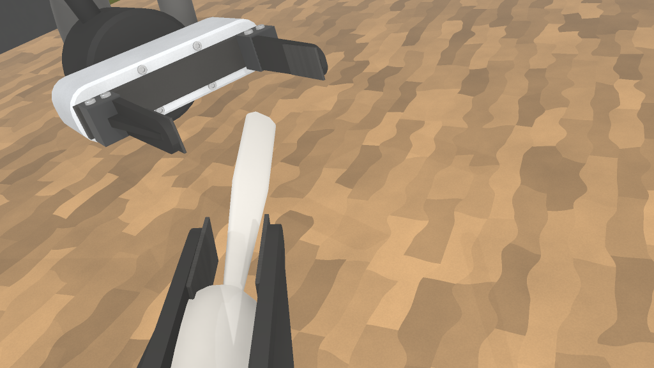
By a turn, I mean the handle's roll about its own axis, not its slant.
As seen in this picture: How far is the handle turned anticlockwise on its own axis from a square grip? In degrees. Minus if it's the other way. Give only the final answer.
-30
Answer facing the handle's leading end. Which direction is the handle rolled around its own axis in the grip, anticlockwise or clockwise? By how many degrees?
anticlockwise, 30 deg
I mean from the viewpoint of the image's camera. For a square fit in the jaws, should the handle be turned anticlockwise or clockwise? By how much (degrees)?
anticlockwise, 30 deg
